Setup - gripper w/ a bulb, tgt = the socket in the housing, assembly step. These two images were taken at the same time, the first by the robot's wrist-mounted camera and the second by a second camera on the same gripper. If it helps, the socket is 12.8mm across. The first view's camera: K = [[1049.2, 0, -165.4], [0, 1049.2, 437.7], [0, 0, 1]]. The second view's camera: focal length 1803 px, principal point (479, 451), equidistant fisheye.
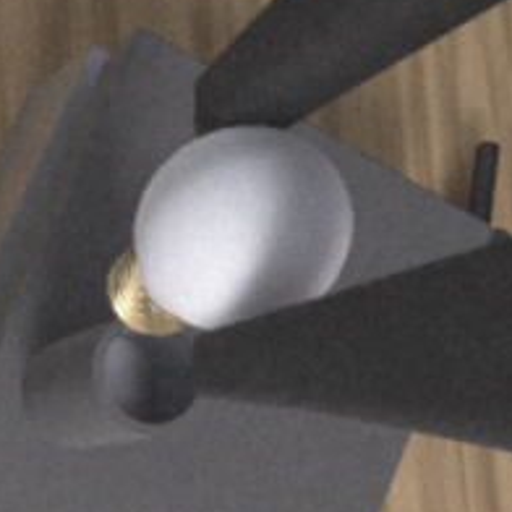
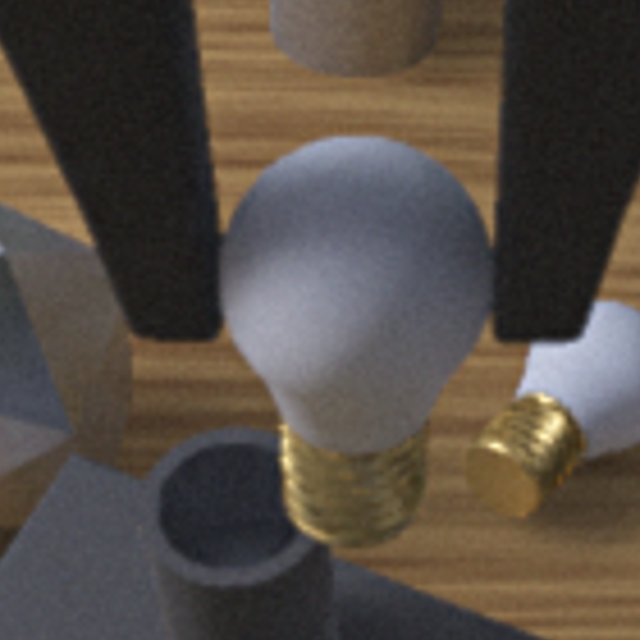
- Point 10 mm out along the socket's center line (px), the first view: (193, 362)
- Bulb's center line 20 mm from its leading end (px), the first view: (219, 245)
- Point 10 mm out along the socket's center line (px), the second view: (221, 435)
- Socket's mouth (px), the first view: (153, 373)

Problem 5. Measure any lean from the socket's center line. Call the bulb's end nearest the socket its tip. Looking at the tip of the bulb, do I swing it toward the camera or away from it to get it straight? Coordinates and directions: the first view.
Toward

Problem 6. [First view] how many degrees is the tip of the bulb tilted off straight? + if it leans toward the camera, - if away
-6°

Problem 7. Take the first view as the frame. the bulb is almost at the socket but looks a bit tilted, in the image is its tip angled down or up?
its tip is angled down.

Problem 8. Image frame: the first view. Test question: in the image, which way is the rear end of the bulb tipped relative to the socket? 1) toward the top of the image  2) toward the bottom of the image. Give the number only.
1
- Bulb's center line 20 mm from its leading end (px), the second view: (356, 323)
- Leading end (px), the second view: (354, 496)
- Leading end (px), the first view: (153, 289)
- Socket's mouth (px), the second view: (232, 504)
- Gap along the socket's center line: 0.8 mm
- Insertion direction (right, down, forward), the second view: [-0.03, 0.57, 0.82]
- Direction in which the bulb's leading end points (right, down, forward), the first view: [-0.04, 0.09, 0.99]

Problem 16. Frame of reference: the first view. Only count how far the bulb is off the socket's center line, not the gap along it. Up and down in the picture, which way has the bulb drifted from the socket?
Up

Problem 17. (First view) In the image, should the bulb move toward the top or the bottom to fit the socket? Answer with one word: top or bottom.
bottom
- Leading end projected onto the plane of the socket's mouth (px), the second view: (355, 501)
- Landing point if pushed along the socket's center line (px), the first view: (150, 290)

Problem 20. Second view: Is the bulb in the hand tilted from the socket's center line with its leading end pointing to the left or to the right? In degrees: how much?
Left, 3 degrees

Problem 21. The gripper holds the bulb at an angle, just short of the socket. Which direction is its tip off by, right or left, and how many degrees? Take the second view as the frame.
Left, 3 degrees
